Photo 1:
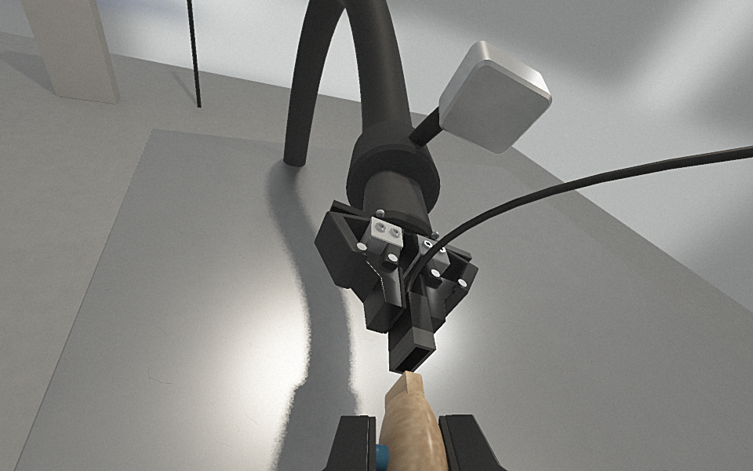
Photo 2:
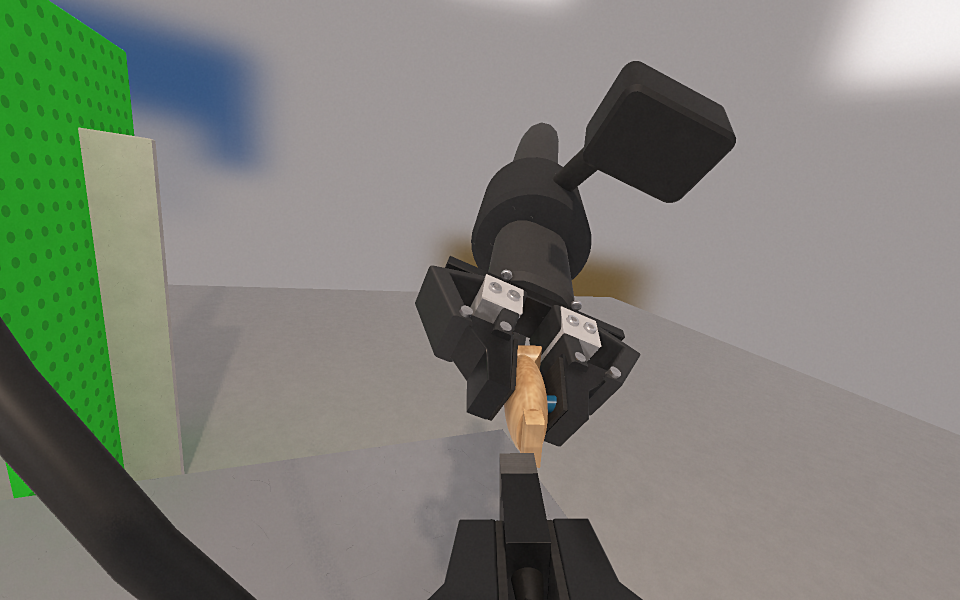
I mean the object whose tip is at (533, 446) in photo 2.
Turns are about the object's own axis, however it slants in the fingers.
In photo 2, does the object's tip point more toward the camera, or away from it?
Toward
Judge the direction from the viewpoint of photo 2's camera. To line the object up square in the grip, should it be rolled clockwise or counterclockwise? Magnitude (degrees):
Clockwise, 22 deg
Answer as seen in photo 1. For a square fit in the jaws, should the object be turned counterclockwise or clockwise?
Counterclockwise
